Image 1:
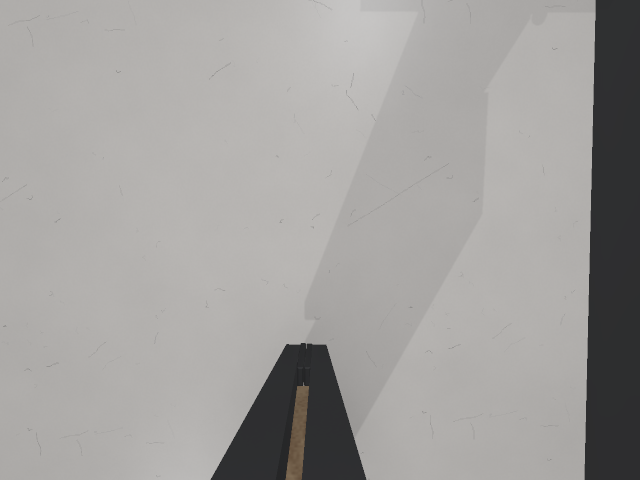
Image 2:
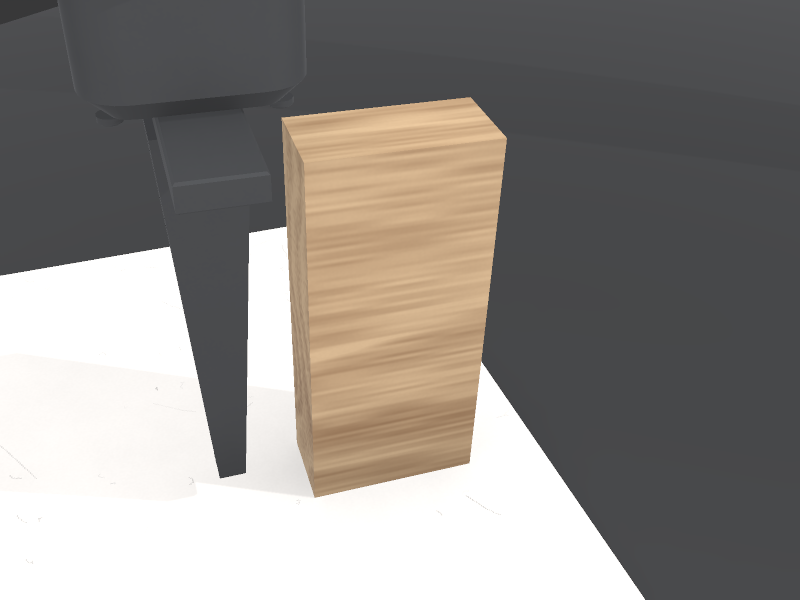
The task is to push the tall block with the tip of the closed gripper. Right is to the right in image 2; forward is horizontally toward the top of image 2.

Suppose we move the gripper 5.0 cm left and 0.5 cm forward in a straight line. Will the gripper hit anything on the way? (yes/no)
no
